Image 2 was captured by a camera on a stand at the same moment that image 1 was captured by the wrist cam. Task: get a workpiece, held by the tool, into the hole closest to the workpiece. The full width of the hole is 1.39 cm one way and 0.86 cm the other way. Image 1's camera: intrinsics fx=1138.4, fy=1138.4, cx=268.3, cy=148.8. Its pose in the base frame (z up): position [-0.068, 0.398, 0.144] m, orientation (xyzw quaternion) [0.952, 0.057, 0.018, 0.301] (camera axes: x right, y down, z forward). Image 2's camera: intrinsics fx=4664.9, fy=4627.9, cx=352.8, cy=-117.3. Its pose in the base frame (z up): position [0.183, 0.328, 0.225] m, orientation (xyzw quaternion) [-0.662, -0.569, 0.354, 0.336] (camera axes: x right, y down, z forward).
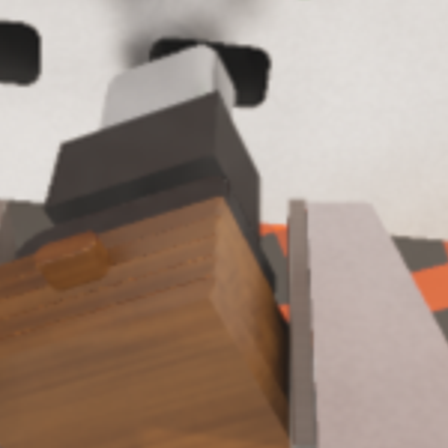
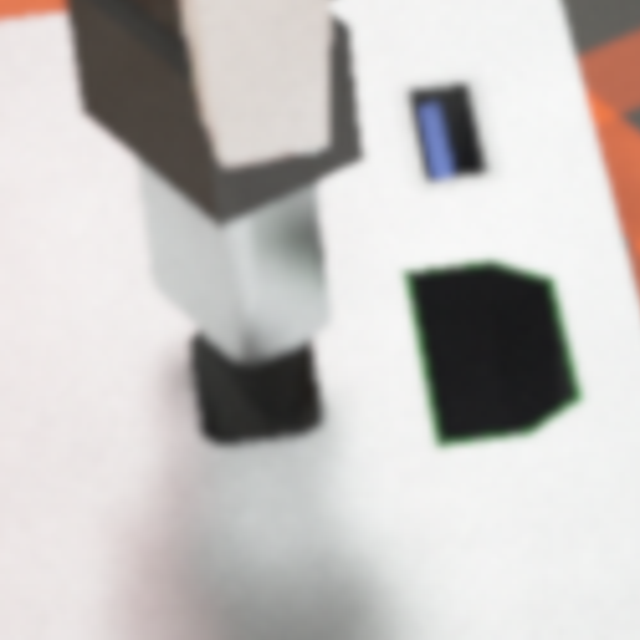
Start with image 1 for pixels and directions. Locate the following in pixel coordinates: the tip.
[171, 87]

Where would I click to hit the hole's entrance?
[209, 73]

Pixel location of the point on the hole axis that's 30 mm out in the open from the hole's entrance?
[195, 242]

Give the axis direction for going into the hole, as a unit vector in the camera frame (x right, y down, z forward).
[0.00, -0.58, 0.82]

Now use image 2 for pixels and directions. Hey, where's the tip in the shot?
[242, 303]

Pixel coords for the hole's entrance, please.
[256, 378]

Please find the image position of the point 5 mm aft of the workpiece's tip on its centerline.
[234, 244]

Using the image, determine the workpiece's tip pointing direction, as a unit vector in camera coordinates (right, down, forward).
[0.09, 0.85, 0.52]

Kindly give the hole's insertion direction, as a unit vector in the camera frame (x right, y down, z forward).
[0.09, 0.85, 0.52]

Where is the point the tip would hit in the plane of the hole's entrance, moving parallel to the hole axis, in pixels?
[247, 342]

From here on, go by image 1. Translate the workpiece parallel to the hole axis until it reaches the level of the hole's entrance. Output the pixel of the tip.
[173, 72]

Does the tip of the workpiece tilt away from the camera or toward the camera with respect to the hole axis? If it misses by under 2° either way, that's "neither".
neither

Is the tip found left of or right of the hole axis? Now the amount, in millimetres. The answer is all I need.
Left, 4 mm

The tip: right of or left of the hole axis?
Left

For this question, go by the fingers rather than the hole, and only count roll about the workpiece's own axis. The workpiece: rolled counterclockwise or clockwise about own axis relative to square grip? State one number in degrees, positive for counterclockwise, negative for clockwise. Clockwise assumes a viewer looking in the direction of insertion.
21

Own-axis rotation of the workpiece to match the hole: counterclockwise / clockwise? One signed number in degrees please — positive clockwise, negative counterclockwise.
28

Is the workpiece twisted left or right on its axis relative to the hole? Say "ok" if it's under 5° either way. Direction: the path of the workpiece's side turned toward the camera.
Left

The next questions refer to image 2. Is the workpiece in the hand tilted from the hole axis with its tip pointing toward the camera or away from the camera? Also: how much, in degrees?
0°

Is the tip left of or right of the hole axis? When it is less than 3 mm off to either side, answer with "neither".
neither

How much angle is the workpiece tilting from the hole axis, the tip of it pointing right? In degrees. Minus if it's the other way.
0
